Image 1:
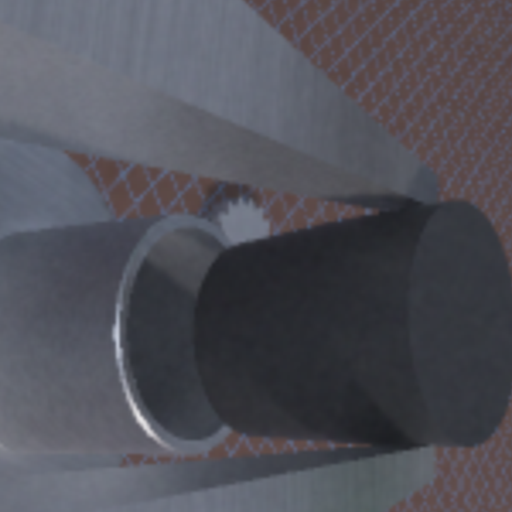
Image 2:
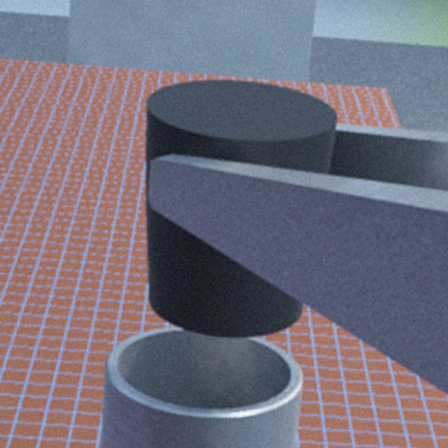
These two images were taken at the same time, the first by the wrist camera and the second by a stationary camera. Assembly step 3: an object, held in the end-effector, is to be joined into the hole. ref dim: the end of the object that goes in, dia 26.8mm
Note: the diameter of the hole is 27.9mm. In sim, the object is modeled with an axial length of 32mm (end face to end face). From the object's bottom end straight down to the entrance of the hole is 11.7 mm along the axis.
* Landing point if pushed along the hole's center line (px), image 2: (220, 369)
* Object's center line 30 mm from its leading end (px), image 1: (453, 324)
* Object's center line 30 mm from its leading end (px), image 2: (241, 120)
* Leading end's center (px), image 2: (225, 302)

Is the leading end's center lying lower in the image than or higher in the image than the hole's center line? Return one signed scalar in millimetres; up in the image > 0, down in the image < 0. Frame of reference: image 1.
-1.1

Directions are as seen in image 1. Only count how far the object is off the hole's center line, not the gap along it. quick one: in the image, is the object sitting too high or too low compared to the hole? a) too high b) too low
b
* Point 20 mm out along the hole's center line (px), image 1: (313, 327)
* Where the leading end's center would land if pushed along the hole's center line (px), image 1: (183, 342)

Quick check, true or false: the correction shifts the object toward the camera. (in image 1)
False

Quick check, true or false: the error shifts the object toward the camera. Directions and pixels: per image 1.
True

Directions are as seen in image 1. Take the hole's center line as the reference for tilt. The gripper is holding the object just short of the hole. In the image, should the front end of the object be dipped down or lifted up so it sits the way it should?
up
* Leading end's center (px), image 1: (251, 339)
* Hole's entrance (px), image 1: (193, 333)
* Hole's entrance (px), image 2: (204, 367)

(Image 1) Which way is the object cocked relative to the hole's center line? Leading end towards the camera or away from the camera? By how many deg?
Away, 1°

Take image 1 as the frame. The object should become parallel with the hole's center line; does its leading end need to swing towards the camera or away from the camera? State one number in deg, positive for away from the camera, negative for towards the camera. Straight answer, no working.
-1
